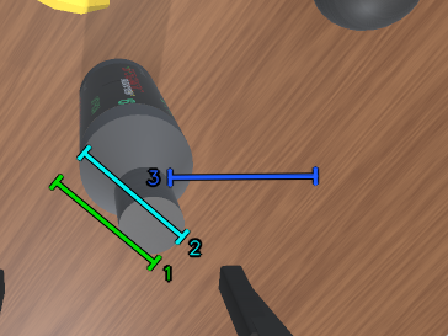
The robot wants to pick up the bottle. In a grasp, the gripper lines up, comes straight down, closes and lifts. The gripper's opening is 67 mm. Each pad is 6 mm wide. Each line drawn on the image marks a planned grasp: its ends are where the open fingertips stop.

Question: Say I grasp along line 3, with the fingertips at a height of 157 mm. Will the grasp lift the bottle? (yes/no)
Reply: no
